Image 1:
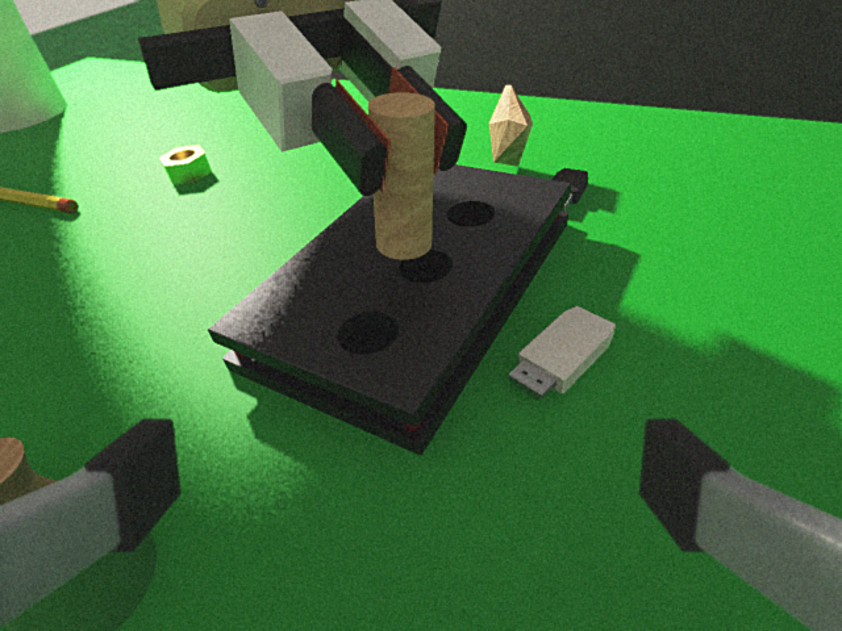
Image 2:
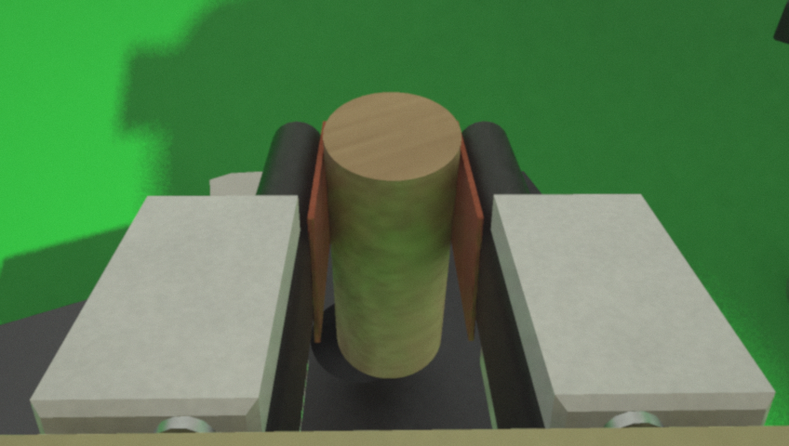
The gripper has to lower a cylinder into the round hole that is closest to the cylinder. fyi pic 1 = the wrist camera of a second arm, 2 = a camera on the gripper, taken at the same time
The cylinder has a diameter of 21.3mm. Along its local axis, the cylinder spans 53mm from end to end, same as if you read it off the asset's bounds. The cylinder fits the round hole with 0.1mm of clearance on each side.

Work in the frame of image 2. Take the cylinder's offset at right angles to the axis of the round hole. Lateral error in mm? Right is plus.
6.0 mm

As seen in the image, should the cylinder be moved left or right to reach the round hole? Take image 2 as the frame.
Left

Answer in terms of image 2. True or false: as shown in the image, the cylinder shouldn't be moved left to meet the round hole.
False

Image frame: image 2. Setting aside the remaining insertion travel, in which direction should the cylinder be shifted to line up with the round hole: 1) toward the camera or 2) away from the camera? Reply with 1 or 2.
2

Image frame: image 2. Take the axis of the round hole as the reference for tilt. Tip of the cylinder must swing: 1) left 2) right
1

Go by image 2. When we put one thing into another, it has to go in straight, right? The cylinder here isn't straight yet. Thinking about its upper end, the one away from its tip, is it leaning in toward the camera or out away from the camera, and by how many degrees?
Out away from the camera, 2 degrees.

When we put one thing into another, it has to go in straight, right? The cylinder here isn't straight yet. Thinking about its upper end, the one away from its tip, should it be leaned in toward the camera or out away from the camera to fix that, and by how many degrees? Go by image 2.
In toward the camera, 2 degrees.
